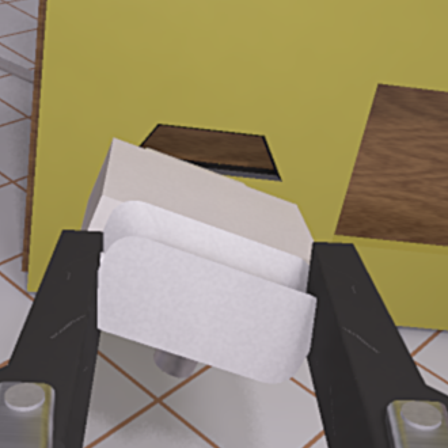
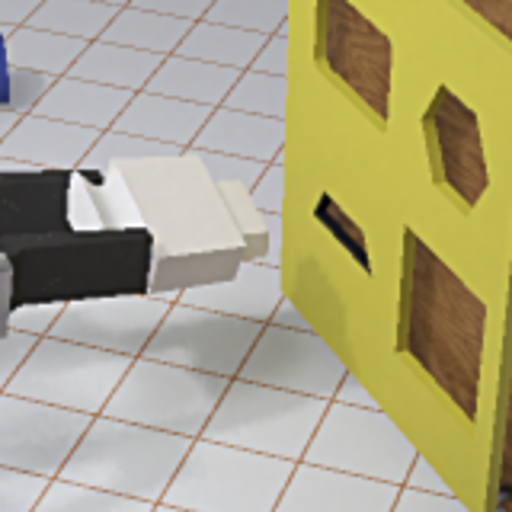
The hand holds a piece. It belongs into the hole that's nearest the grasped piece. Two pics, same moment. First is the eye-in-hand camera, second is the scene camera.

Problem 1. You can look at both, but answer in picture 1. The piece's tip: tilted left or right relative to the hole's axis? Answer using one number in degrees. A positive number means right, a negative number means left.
-1
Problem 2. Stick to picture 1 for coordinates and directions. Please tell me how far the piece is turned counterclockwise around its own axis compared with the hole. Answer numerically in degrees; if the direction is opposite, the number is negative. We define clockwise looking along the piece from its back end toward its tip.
-14
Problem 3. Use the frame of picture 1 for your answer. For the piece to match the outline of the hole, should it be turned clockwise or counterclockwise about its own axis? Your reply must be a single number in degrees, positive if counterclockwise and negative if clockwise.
14
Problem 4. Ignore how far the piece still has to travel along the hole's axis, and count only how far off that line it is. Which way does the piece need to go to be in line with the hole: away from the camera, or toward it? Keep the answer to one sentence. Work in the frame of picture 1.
It needs to go away from the camera.
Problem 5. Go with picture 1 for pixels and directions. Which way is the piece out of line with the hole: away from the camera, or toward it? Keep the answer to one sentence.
It is out of line toward the camera.
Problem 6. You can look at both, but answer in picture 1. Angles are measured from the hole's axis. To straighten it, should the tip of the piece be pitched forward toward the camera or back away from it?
The tip should be pitched forward toward the camera.
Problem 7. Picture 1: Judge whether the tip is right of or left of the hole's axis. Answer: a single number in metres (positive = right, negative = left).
-0.0048
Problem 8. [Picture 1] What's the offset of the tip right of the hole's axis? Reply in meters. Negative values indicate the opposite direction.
-0.0048
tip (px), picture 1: (189, 178)
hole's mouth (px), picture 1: (207, 151)
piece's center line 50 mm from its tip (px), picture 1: (204, 300)
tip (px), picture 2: (252, 213)
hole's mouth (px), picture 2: (342, 227)
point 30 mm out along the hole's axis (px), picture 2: (256, 248)
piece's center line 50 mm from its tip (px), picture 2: (101, 229)
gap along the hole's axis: 0.0281 m
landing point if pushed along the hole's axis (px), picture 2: (333, 194)
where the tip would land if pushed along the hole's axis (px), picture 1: (184, 119)
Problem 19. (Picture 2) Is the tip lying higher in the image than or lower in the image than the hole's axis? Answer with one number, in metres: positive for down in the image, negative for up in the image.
-0.0109
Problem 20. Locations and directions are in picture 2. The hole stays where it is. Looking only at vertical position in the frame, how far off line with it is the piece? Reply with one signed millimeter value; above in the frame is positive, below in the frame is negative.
+10.9 mm
